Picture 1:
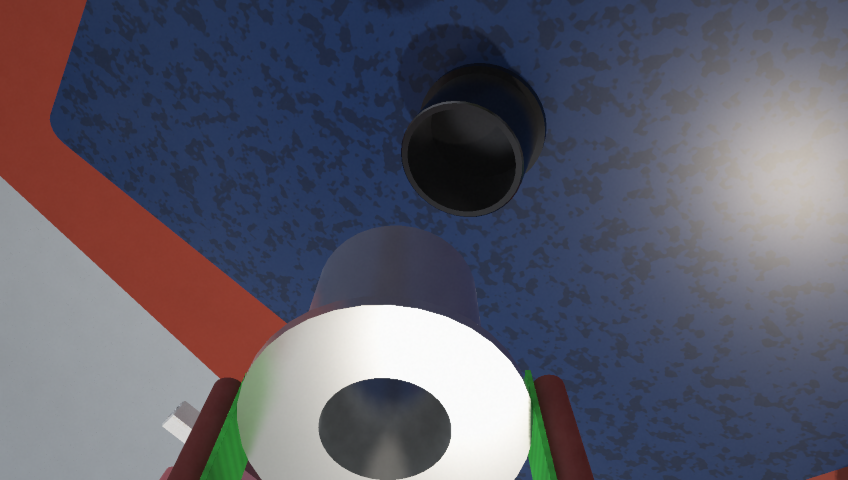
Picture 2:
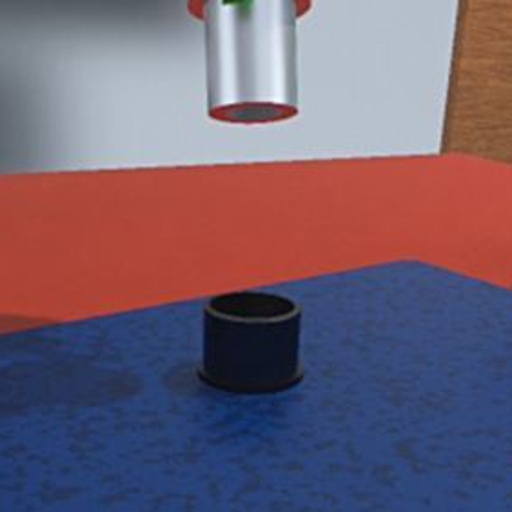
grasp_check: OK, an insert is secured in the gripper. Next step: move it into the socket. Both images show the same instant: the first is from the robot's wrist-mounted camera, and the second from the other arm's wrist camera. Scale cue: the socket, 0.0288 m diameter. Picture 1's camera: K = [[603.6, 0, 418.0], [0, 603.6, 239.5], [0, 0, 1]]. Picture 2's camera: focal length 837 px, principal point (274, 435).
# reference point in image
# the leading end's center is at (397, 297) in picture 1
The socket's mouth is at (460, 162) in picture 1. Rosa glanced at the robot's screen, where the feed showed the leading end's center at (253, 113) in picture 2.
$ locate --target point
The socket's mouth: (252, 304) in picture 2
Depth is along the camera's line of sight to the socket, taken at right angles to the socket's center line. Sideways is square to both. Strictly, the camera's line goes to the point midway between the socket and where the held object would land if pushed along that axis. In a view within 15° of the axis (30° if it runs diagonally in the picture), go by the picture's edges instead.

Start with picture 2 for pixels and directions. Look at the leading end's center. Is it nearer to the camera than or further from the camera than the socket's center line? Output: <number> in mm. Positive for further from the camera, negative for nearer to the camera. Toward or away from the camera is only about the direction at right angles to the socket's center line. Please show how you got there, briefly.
Picture 2: leading end at (253, 113), socket at (252, 304)
Picture 1: leading end at (397, 297), socket at (460, 162)
Let g be the gap along the axis, d the offset away from picture 2's camera, and s the offset to the right in picture 2
s ≈ -1.4 mm
In picture 2 it looks 57.7 mm out along the axis: 0.95 g + 0.31 d = 57.7
In picture 1 it looks 2.7 mm across the axis (right is positive): 0.75 d + 0.66 s = 2.7
Solving: g = 59.2 mm, d = 4.8 mm
Answer: 4.8
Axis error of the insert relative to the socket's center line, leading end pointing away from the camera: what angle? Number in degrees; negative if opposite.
-19
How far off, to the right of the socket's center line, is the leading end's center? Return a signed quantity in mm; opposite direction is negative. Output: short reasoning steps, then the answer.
Leading end at (253, 113), socket at (252, 304)
Gap along the axis ≈ 59.0 mm
Pushed straight in, it lands at (248, 300)
Its miss has a component of 4.3 px to the left
Scale that way ≈ 2.99 px/mm
Offset = 4.3 / 2.99 = 1.4 mm
Answer: -1.4
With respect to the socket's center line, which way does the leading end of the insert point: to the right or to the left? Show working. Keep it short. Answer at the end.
Leading end at (253, 113)
30 mm back along its center line: (249, 9)
If it were straight, that would be at (256, 2)
The difference has a component of 6.5 px to the left
At about 3.4 px/mm, that's 6.5 / 3.4 = 1.9 mm
Its back end leans asin(1.9 / 30) = 4° that way, so its leading end points to the right
Answer: right
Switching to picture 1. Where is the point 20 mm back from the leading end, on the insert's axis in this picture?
(390, 368)
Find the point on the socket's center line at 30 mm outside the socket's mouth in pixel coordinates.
(424, 222)
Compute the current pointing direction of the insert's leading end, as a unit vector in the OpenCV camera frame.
[0.01, -0.43, 0.90]
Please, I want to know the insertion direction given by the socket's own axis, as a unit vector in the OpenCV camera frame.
[0.31, -0.53, 0.79]
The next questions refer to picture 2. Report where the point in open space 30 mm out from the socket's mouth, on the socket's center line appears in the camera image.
(254, 213)
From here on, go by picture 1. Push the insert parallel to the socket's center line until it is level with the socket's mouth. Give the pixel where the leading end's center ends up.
(477, 155)
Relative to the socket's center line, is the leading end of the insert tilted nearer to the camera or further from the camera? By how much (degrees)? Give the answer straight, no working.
15° further
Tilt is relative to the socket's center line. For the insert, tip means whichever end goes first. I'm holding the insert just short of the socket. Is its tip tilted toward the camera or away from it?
Away from the camera.
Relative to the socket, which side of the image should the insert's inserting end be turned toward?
Right
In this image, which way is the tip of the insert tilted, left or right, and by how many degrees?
Left, 12 degrees
